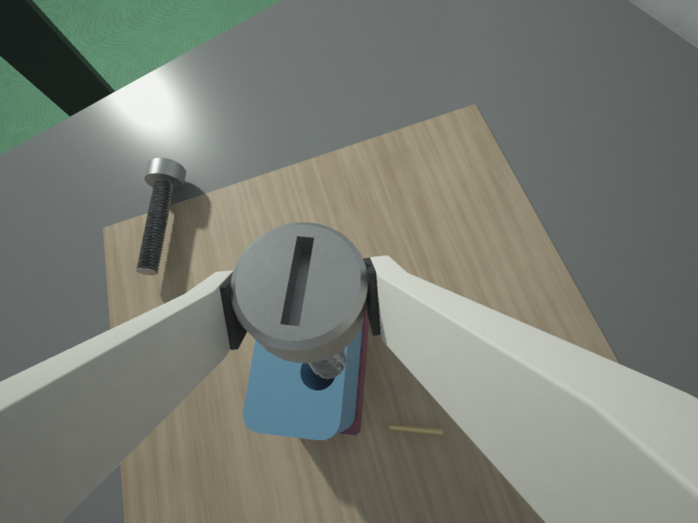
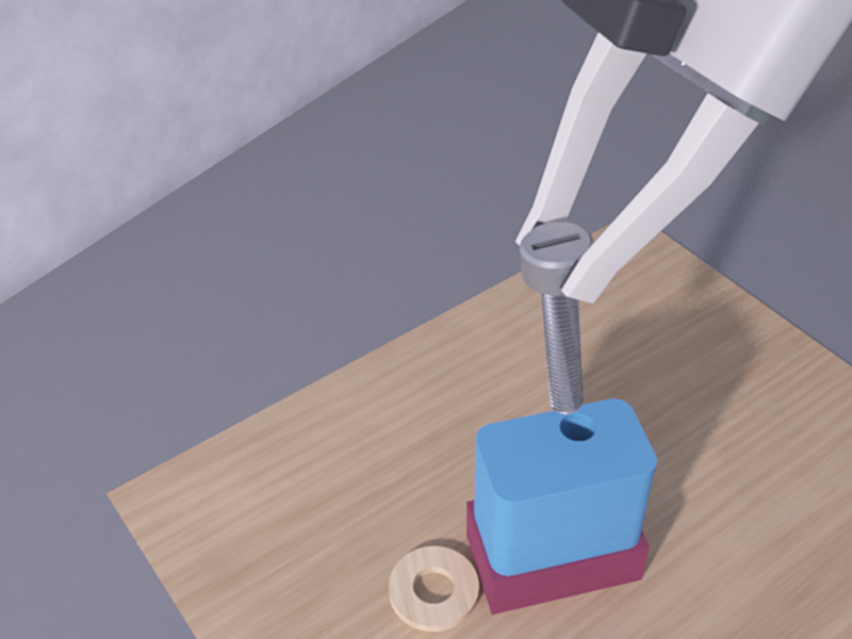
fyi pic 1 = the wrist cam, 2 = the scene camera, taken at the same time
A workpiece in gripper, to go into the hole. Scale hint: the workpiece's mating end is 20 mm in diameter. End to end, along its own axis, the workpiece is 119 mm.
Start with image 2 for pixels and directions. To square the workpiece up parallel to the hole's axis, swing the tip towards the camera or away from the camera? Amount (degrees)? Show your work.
Tip at (566, 402)
50 mm back along its center line: (562, 340)
If it were straight, that would be at (573, 344)
The difference has a component of 2.6 px away from the camera
At about 1.3 px/mm, that's 2.6 / 1.3 = 2.0 mm
Its tail end leans asin(2.0 / 50) = 2° that way, so its tip points towards the camera
So: Away, 2°
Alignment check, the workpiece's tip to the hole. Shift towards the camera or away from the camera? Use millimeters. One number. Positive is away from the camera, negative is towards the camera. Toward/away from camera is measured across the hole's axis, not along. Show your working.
Tip at (566, 402), hole at (577, 427)
Gap along the axis ≈ 14.7 mm
Pushed straight in, it lands at (564, 418)
Its miss has a component of 6.6 px away from the camera
Scale that way ≈ 1.3 px/mm
Offset = 6.6 / 1.3 = 5.1 mm
So: -5.1
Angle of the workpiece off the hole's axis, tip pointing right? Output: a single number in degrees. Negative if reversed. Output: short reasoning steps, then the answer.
Tip at (566, 402)
50 mm back along its center line: (562, 340)
If it were straight, that would be at (573, 344)
The difference has a component of 11.2 px left
At about 1.82 px/mm, that's 11.2 / 1.82 = 6.2 mm
Its tail end leans asin(6.2 / 50) = 7° that way, so its tip points right
So: 7
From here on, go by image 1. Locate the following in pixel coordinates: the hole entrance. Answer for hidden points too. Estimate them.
(318, 371)
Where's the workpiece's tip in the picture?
(328, 360)
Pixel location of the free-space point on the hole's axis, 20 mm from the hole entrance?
(311, 368)
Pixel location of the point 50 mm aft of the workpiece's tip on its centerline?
(320, 339)
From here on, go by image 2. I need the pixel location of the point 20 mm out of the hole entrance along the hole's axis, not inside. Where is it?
(580, 405)
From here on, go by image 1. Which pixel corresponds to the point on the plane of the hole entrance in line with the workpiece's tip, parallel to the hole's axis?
(332, 363)
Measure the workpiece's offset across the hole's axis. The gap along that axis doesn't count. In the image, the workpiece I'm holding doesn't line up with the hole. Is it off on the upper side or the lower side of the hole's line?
upper
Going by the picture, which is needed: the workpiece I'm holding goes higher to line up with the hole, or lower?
lower
